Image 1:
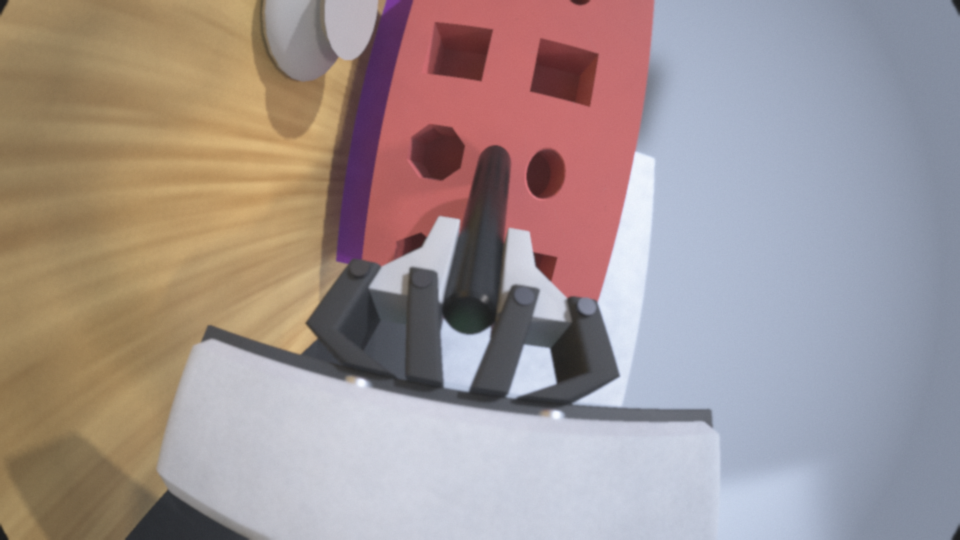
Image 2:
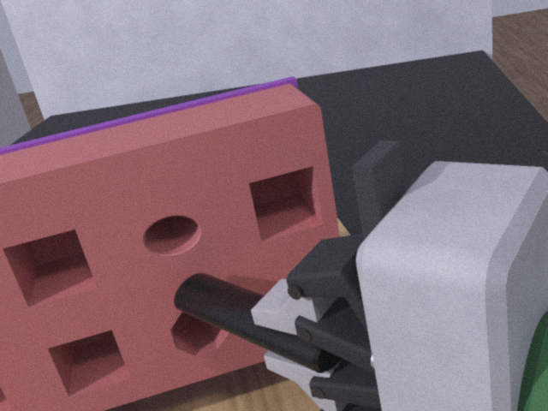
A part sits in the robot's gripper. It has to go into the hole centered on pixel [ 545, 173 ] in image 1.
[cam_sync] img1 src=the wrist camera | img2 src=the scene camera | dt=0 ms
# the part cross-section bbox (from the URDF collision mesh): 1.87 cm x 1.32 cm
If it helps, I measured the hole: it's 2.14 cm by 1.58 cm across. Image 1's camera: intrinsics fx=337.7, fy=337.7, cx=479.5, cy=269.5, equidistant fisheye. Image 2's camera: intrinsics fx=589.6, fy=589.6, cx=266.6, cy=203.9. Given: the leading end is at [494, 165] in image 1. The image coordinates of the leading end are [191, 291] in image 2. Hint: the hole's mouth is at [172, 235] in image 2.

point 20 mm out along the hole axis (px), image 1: [554, 172]
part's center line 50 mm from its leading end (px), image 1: [478, 258]
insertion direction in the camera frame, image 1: [0.03, -0.25, 0.97]
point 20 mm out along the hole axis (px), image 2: [176, 260]
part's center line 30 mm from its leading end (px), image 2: [245, 313]
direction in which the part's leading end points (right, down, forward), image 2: [-0.72, -0.16, 0.67]
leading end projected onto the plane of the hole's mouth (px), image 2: [189, 281]
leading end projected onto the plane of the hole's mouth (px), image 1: [493, 166]
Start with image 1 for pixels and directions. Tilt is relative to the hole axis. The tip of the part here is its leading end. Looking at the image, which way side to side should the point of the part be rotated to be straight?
Left
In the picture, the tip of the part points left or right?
right
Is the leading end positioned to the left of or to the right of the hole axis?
left
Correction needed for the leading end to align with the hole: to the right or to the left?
right
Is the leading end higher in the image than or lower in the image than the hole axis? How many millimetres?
higher, 2.8 mm
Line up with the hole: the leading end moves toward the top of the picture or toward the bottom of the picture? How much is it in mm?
down, 2.8 mm
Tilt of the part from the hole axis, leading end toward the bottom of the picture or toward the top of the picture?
up
